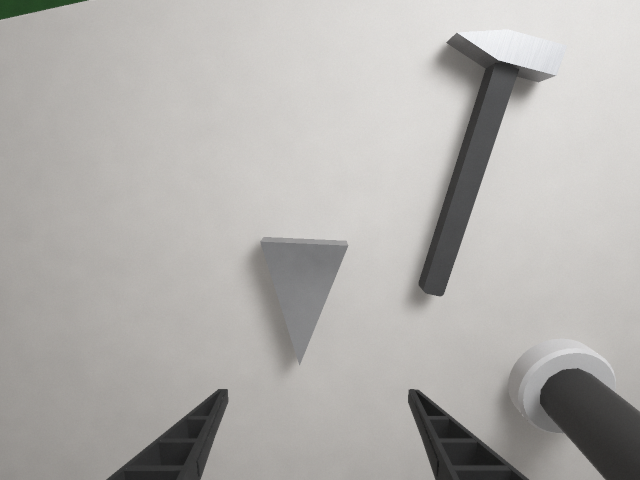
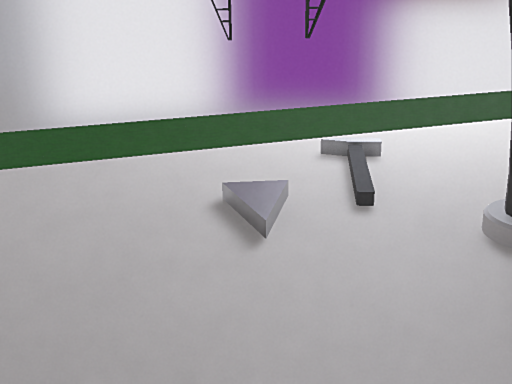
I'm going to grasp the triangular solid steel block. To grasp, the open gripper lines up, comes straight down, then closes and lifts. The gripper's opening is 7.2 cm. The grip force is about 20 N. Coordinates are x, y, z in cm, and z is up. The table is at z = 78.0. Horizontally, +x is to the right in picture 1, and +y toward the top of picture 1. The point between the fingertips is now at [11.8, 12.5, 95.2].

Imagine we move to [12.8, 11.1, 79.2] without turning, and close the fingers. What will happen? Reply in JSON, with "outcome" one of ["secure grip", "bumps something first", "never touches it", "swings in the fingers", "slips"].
{"outcome": "bumps something first"}
